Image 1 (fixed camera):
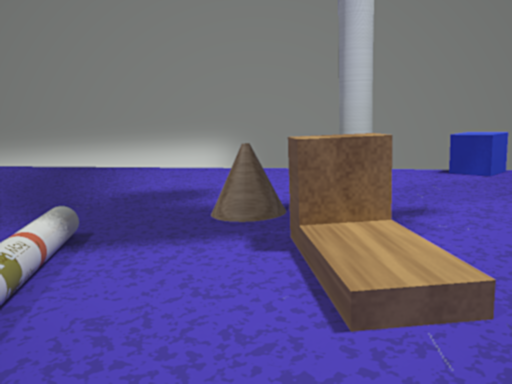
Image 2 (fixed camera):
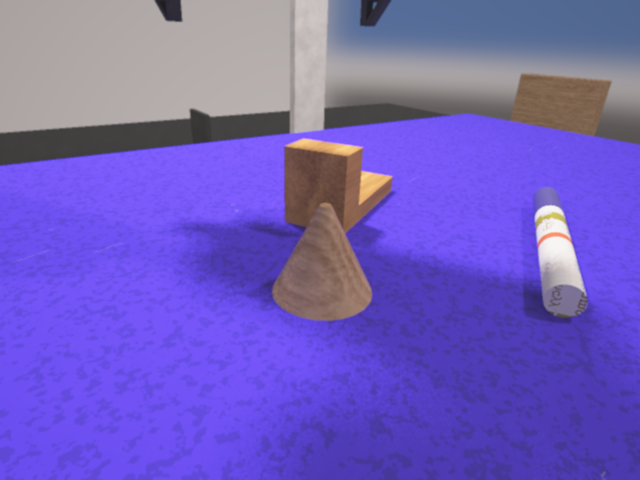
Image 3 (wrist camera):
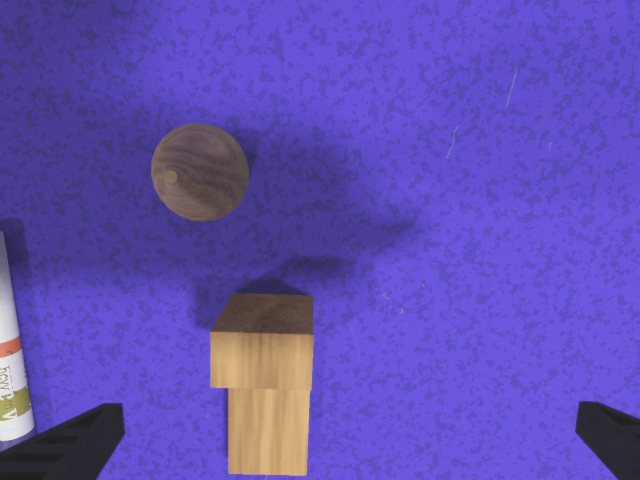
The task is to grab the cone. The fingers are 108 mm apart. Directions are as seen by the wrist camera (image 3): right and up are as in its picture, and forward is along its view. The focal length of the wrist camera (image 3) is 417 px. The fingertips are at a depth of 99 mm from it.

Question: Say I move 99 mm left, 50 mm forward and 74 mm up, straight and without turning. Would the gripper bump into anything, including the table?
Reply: No
